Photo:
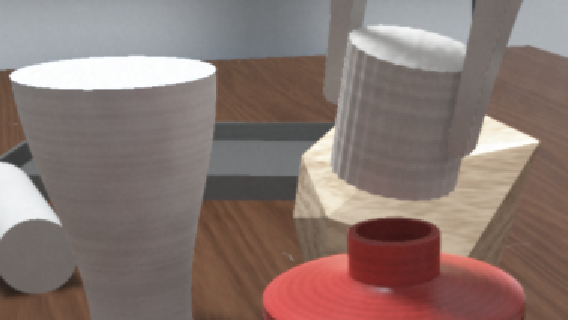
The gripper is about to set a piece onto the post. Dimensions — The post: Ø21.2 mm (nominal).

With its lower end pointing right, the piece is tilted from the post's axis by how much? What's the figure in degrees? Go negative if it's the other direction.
-10.2
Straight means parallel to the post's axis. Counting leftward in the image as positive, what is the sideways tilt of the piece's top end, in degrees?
-10.2°
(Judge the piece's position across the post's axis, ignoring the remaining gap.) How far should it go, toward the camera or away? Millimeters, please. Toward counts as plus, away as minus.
+2.7 mm
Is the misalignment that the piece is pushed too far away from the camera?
Yes
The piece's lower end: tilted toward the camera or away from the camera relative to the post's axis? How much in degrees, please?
away, 8.7°
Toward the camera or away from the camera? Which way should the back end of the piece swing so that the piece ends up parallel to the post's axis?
away
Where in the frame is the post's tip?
[393, 230]
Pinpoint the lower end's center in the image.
[393, 172]
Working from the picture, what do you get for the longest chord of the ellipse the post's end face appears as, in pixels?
90 px
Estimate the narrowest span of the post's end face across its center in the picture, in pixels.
27 px
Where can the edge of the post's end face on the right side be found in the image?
[438, 229]
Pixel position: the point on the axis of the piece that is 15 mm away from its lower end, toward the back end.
[405, 108]
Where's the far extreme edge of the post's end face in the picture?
[393, 217]
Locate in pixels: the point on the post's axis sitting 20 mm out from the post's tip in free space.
[393, 141]
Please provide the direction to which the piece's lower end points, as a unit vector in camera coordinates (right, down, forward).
[-0.19, 0.84, 0.51]
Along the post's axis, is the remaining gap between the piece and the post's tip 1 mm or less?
no
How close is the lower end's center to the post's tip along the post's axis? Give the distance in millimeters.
12.5 mm
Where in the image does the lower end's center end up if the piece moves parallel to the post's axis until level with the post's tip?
[393, 226]
